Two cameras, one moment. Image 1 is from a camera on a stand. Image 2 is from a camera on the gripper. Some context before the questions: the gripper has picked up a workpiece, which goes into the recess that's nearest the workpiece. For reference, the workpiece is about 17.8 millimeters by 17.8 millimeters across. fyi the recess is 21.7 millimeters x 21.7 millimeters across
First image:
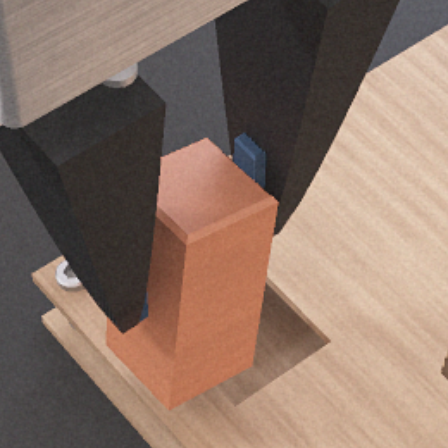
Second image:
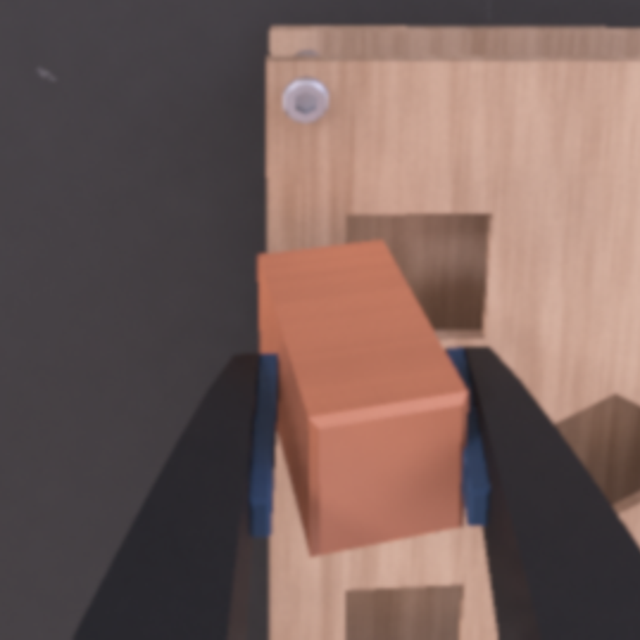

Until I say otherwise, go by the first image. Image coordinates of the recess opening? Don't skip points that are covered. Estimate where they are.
(245, 333)

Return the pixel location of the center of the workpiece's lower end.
(178, 359)

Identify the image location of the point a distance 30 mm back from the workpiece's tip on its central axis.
(192, 231)

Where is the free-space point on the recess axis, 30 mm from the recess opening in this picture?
(242, 229)

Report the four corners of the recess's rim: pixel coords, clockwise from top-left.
(160, 326), (256, 265), (331, 341), (235, 406)

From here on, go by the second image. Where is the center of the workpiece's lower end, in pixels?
(320, 300)

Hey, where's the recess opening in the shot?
(417, 278)

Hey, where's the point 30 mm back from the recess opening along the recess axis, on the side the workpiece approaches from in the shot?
(437, 406)

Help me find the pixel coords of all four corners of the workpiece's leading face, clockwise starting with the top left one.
(263, 256), (374, 243), (374, 341), (266, 357)

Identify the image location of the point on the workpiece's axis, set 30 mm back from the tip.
(369, 425)

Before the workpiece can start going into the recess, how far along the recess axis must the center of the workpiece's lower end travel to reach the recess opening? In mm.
5.6 mm

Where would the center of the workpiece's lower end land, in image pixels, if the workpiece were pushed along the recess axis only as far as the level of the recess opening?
(320, 279)

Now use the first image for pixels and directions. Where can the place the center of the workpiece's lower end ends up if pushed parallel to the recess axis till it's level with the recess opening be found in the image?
(180, 376)

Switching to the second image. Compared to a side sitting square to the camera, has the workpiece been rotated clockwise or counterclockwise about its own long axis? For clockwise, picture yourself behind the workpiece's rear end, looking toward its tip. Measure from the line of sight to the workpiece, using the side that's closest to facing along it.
Clockwise

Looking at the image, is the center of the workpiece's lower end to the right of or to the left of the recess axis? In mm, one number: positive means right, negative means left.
-14.4

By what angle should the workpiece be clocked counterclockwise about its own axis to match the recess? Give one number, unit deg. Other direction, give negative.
-1

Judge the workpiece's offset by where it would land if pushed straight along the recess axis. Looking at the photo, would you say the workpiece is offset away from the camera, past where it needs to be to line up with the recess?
No

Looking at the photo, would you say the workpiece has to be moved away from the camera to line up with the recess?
Yes

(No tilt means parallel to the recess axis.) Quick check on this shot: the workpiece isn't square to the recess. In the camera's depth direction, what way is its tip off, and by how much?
Away from the camera, 2°

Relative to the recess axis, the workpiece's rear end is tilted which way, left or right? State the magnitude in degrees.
Right, 11°

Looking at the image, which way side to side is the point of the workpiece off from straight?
Left

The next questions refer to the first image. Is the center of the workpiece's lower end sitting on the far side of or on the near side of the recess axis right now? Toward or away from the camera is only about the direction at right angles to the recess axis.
Near side
